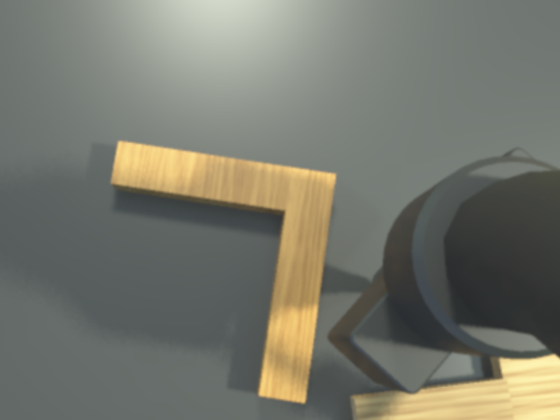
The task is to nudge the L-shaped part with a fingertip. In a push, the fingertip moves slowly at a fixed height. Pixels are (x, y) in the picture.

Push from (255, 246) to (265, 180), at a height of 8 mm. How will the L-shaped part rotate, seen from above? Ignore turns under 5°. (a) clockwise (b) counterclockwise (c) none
c
